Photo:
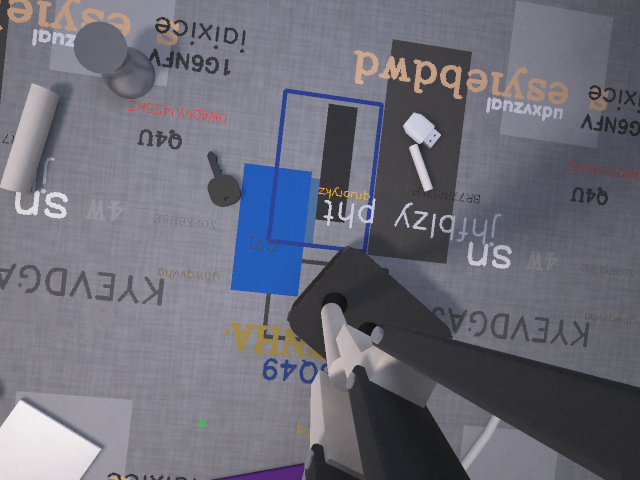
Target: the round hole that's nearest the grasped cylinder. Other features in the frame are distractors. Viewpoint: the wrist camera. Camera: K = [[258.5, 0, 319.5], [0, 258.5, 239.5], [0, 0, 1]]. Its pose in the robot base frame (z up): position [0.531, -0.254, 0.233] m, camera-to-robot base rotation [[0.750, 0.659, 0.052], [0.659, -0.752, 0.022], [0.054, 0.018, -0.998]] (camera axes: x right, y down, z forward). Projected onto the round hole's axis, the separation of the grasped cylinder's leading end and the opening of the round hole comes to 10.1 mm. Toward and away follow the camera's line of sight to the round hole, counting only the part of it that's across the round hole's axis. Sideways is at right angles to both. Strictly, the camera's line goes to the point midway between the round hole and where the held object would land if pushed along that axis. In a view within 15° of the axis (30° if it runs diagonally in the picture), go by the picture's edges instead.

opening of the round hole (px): (335, 304)
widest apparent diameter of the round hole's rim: 25 px
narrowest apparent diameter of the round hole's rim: 25 px
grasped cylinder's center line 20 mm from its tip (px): (333, 322)
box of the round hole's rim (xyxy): [322, 292, 347, 317]
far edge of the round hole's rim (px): (339, 316)
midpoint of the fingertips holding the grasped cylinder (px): (344, 363)
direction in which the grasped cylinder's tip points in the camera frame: [-0.03, -0.03, 1.00]
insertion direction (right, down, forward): [-0.05, -0.02, 1.00]
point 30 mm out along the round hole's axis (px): (340, 317)
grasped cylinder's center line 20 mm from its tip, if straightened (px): (334, 322)
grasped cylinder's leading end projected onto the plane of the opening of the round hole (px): (330, 309)

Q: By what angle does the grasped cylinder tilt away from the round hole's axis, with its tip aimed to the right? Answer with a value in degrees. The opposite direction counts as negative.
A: 1

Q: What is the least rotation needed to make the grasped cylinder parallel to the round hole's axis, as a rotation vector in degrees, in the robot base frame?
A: [-1, 0, 0]

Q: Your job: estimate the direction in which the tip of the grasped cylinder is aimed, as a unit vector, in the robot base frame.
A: [0.01, 0.02, -1.00]

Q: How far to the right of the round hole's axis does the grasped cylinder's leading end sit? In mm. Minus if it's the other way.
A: -4.7

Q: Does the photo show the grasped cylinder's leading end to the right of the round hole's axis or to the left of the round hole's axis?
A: left

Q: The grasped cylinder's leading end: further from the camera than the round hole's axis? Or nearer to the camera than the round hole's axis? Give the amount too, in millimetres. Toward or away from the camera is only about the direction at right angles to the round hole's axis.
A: 1.9 mm further

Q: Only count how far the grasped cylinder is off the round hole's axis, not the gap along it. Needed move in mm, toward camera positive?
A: 1.9 mm

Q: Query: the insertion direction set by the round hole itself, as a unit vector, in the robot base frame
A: [0.00, 0.00, -1.00]
